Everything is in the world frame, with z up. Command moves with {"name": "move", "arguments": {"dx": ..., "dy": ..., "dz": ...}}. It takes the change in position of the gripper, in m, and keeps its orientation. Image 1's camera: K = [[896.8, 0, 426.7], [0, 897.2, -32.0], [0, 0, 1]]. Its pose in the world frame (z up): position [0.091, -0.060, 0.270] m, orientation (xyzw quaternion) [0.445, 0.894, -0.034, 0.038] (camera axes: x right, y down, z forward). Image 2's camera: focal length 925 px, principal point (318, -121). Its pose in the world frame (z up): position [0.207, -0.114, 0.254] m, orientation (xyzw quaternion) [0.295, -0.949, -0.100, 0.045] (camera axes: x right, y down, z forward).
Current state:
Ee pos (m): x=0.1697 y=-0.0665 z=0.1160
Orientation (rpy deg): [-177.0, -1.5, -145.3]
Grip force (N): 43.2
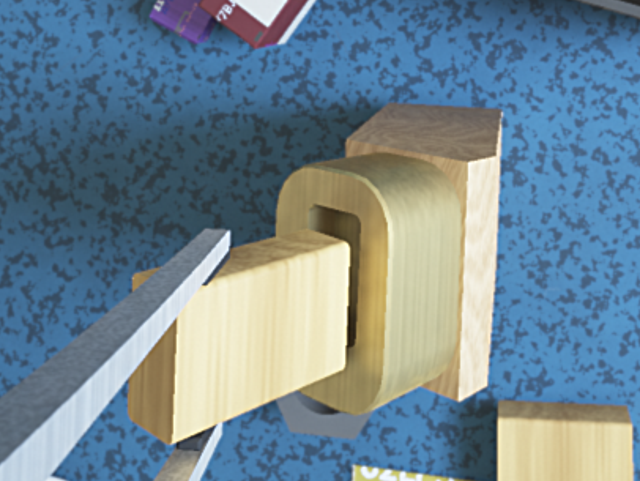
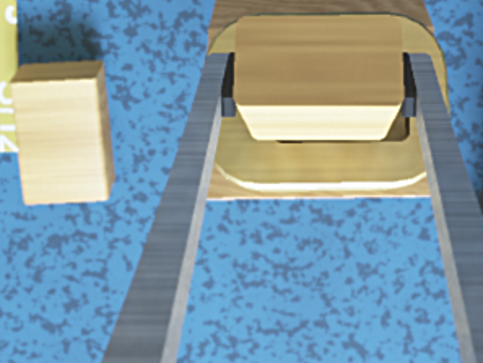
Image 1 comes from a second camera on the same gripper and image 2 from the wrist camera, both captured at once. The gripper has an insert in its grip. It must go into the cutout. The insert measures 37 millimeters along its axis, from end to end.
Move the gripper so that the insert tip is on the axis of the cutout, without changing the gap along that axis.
{"name": "move", "arguments": {"dx": -0.0033, "dy": -0.0023, "dz": 0.0000}}
